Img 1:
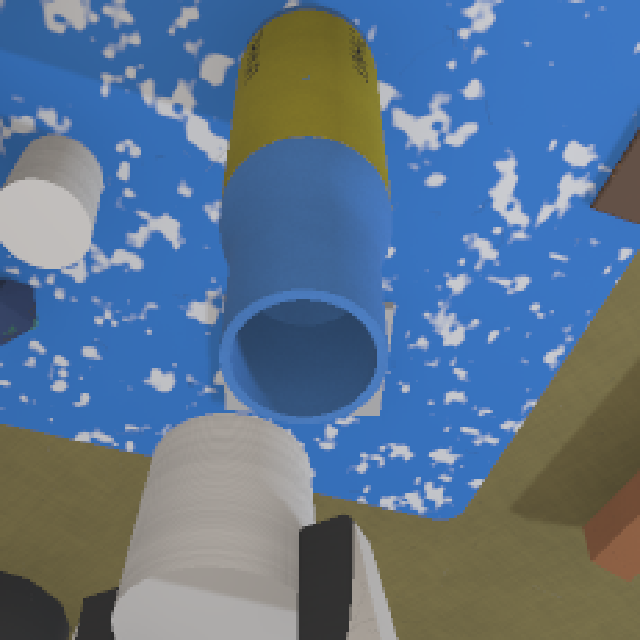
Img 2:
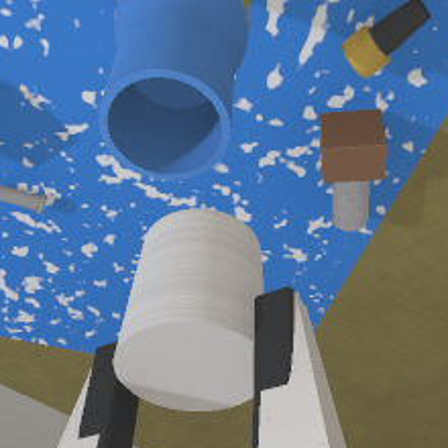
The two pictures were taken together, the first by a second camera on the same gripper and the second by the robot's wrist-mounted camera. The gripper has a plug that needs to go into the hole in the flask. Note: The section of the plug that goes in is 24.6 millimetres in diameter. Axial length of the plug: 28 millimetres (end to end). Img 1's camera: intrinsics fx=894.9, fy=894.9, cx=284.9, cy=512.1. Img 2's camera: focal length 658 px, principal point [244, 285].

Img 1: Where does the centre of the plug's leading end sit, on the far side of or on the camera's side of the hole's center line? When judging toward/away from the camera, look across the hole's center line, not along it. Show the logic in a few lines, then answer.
Img 1: leading end at [231, 472], hole at [303, 361]
Img 2: leading end at [202, 252], hole at [164, 129]
Let g be the gap along the axis, d the offset away from img 1's camera, and s the offset to the right in img 1
s ≈ -10.5 mm
In img 1 it looks 15.9 mm out along the axis: 0.62 g + 0.78 d + 0.04 s = 15.9
In img 2 it looks 21.7 mm out along the axis: 0.58 g - 0.8 d + 0.15 s = 21.7
Solving: g = 32.9 mm, d = -5.2 mm
Answer: camera's side

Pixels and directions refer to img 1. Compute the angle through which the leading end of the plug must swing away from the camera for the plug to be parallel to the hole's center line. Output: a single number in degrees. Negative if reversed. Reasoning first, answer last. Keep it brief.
If it were straight, the plug would be seen about 46° from end-on
It's seen about 46° from end-on
Its tail end leans 46 - 46 = 0°
Answer: 0

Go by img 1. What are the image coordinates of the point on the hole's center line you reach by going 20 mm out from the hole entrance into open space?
[302, 441]

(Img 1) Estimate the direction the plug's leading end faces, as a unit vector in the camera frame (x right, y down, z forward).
[0.02, -0.74, 0.67]

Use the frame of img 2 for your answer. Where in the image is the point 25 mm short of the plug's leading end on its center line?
[192, 357]

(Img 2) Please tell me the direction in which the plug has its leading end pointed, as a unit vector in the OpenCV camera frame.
[0.02, -0.74, 0.67]

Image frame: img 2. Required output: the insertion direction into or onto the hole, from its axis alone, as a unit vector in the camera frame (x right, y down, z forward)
[0.02, -0.74, 0.67]

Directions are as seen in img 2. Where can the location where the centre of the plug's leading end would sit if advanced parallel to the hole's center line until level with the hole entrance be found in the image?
[211, 150]

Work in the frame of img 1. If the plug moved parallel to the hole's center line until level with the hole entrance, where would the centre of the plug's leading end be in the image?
[243, 333]
